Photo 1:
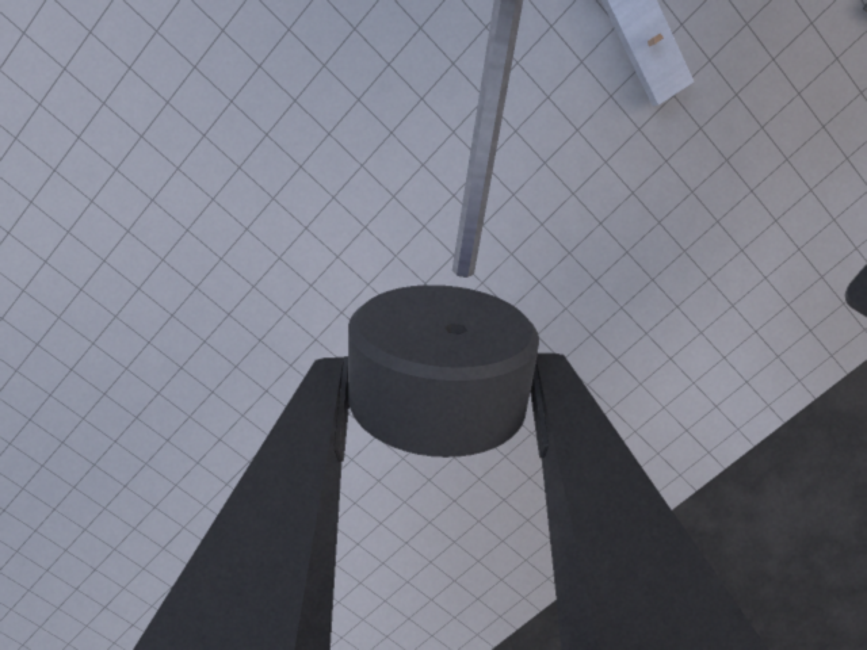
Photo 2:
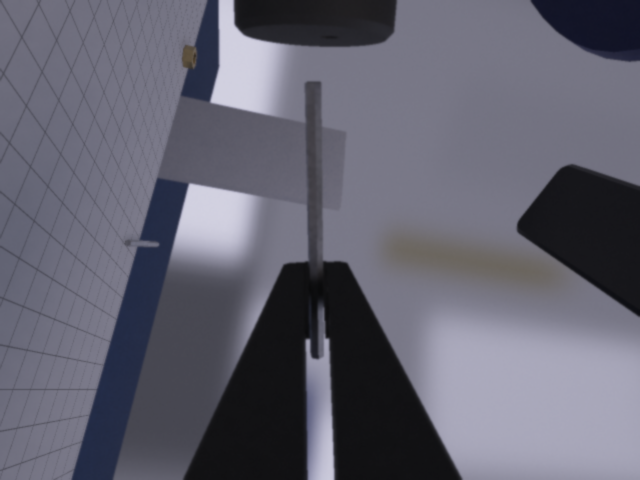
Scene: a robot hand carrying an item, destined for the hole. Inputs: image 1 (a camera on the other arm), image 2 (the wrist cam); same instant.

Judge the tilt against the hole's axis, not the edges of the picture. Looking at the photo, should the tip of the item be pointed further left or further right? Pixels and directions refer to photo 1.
It should be pointed further right.
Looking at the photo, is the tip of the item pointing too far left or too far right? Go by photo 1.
It's pointing too far left.
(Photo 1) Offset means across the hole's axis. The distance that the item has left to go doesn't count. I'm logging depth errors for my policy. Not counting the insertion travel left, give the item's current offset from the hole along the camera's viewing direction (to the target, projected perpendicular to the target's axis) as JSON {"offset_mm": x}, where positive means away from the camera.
{"offset_mm": 3.2}
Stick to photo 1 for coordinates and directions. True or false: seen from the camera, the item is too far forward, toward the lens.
False
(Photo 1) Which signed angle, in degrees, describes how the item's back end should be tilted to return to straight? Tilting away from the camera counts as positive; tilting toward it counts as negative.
+2°
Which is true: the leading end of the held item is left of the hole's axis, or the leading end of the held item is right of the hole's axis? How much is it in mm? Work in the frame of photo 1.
0.2 mm right
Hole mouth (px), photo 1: (456, 328)
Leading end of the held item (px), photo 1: (462, 273)
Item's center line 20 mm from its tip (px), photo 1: (483, 149)
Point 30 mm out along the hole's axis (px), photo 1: (474, 141)
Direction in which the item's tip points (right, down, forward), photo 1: [-0.12, 0.86, 0.50]
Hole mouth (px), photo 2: (329, 37)
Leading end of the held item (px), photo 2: (312, 81)
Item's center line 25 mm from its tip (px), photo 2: (314, 199)
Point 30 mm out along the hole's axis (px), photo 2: (323, 181)
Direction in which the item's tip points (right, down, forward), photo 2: [-0.01, -0.96, -0.29]
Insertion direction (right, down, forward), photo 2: [0.04, -0.94, -0.33]
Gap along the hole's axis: 8.7 mm
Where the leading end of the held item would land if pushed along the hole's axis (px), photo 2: (314, 35)
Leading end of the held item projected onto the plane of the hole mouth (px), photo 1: (458, 320)
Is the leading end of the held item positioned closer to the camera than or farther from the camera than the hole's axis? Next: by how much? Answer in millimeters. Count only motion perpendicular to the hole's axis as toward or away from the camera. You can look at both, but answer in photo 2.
0.8 mm closer
